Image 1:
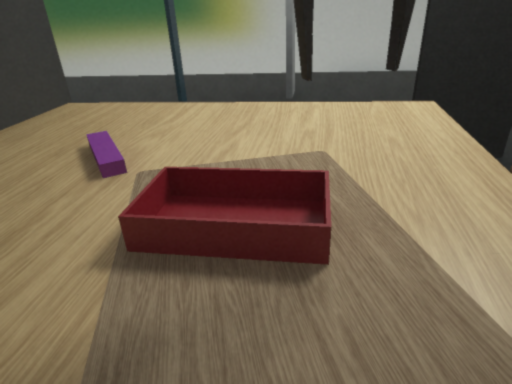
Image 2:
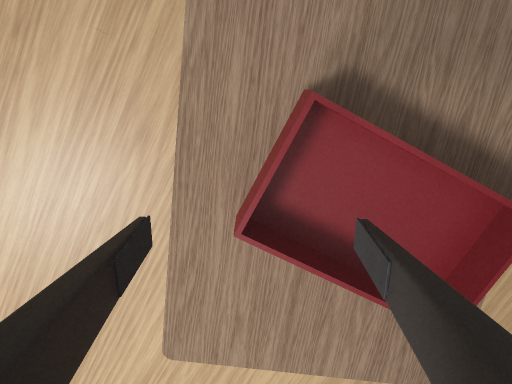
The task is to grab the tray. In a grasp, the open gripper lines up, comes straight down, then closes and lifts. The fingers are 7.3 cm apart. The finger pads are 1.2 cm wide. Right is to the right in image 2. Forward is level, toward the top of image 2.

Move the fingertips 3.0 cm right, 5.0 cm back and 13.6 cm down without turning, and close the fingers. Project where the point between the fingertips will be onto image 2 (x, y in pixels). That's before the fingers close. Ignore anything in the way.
(293, 219)

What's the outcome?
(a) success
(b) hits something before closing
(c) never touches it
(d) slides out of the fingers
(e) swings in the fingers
b
